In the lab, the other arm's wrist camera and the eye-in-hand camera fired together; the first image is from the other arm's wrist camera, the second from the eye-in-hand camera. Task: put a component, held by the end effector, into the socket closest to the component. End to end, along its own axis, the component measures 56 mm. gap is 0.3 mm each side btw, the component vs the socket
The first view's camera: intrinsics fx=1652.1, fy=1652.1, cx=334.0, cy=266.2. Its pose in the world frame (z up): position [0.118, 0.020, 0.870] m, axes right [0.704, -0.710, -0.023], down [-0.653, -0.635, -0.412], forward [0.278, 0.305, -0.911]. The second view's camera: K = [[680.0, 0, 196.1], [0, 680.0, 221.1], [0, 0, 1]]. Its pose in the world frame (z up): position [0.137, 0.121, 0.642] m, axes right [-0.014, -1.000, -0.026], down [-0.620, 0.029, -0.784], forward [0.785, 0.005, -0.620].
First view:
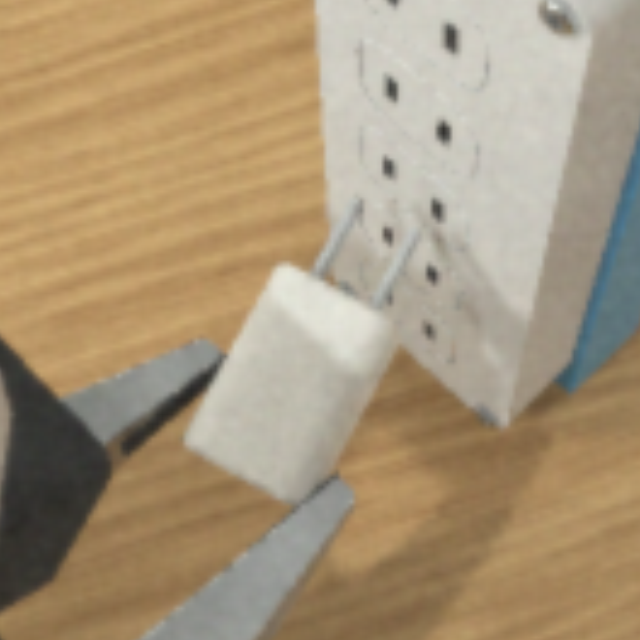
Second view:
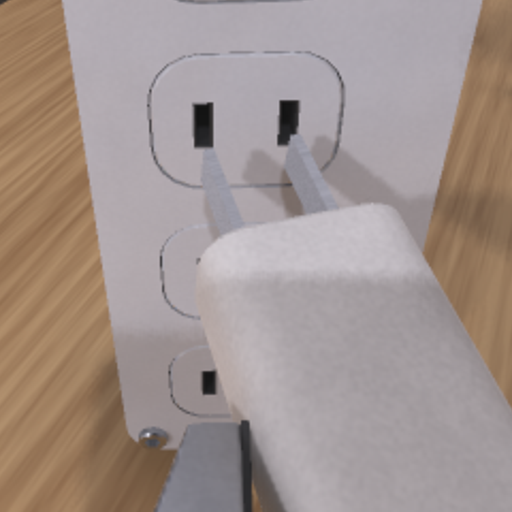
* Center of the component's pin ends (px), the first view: (387, 215)
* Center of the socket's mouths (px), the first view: (413, 189)
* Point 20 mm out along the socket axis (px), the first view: (339, 258)
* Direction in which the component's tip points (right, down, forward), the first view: [0.48, -0.87, 0.11]
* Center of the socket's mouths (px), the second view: (245, 125)
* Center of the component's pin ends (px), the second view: (249, 155)
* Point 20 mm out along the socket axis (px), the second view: (257, 205)
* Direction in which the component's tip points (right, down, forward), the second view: [-0.27, -0.77, 0.58]
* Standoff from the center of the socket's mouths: 6.9 mm
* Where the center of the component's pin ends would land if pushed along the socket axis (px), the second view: (245, 130)
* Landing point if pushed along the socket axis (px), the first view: (413, 191)
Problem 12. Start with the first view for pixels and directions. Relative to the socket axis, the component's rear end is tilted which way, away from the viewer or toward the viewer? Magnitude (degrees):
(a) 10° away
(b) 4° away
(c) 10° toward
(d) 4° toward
a
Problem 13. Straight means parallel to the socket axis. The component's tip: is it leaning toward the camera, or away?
toward
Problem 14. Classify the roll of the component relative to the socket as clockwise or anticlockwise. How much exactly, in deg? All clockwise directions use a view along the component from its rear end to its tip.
Clockwise, 2°
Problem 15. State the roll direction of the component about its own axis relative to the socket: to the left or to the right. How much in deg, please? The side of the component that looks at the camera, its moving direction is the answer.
Right, 2°
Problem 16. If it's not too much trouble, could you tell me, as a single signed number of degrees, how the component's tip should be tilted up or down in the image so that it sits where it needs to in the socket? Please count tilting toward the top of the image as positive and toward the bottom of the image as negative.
-18°
